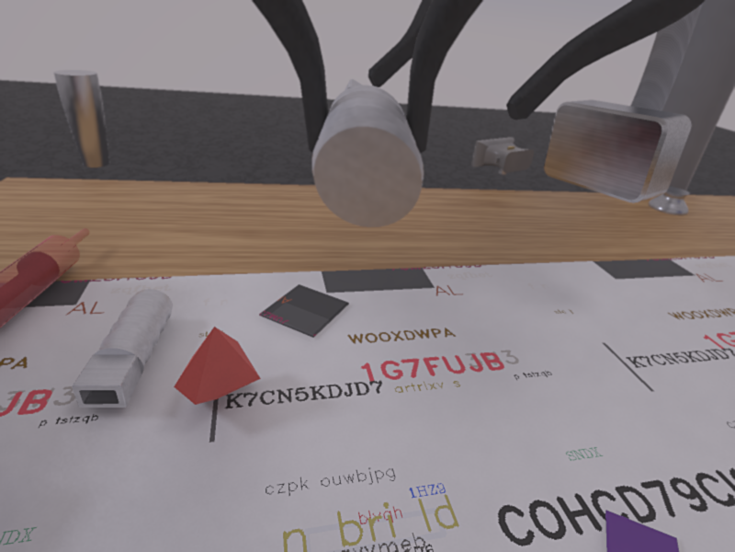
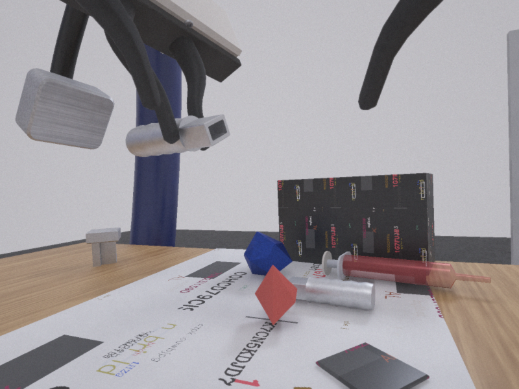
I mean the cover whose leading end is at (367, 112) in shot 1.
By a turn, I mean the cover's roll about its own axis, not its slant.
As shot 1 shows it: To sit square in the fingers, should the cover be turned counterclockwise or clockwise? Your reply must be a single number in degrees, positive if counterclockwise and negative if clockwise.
30

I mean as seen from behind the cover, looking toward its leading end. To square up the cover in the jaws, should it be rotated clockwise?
No
